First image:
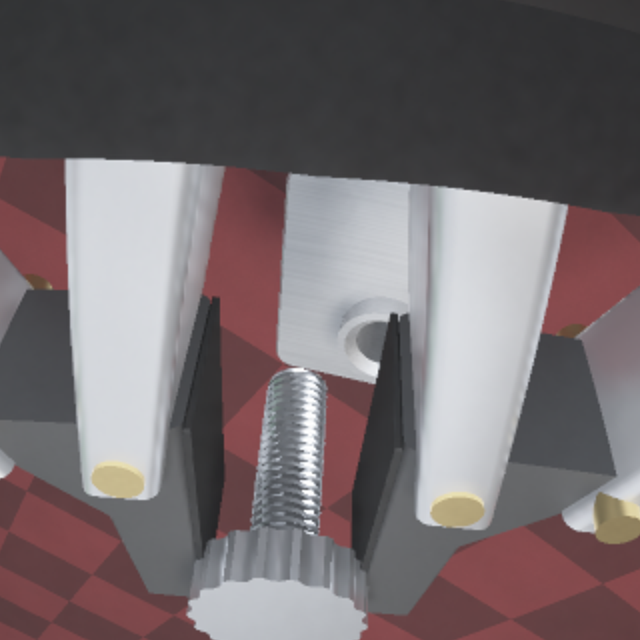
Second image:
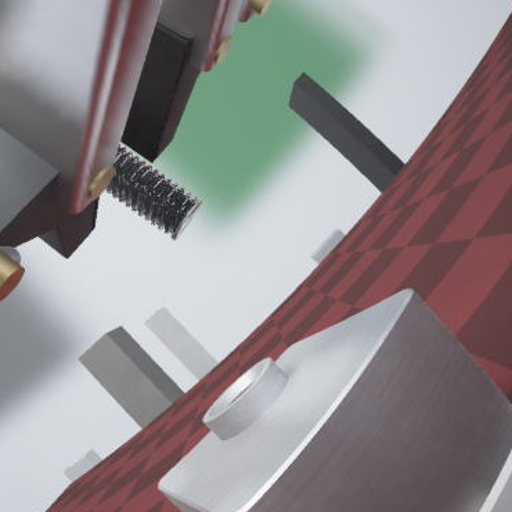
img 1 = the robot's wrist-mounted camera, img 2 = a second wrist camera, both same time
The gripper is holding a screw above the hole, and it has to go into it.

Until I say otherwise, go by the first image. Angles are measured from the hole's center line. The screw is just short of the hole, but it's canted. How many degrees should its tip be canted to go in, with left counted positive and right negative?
-10°

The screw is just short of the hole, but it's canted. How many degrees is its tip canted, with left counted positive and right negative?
+10°

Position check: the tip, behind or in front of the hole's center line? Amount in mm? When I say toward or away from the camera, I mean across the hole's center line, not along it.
12 mm in front

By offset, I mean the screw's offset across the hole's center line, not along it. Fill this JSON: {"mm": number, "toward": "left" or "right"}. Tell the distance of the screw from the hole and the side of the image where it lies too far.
{"mm": 10, "toward": "left"}
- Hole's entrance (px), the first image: (382, 350)
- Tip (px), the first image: (297, 386)
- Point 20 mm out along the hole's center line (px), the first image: (360, 435)
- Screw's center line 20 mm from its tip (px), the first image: (286, 512)
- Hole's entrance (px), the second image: (236, 389)
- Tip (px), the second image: (188, 221)
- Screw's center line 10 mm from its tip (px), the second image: (138, 185)
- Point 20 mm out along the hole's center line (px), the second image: (157, 308)
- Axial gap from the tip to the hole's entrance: 26 mm
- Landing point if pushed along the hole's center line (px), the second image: (304, 338)
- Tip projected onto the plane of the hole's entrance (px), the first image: (337, 276)

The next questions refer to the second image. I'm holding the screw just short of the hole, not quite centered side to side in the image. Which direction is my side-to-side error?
Rightward.

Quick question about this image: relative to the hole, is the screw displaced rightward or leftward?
It's displaced rightward.

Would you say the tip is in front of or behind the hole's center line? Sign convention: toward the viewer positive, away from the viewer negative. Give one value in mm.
9

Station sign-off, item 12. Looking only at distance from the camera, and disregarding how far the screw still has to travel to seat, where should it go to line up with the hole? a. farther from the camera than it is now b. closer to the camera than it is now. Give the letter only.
a
